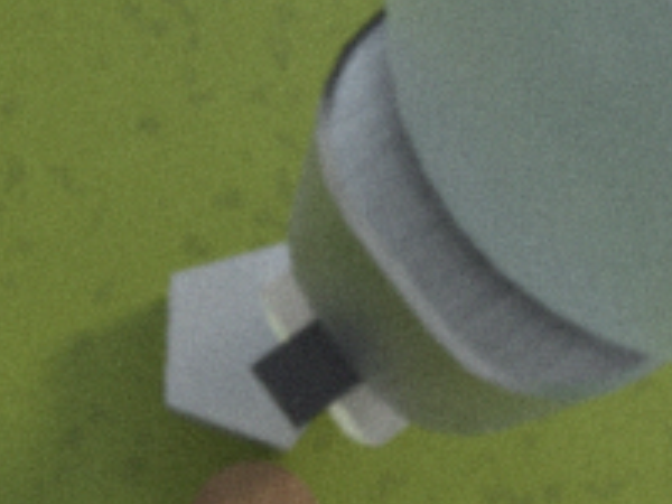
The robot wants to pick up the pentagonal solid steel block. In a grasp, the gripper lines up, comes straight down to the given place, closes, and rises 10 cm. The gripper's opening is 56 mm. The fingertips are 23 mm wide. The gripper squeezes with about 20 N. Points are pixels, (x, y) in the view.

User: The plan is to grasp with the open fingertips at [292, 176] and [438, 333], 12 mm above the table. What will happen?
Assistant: The fingers miss it, and close on air.
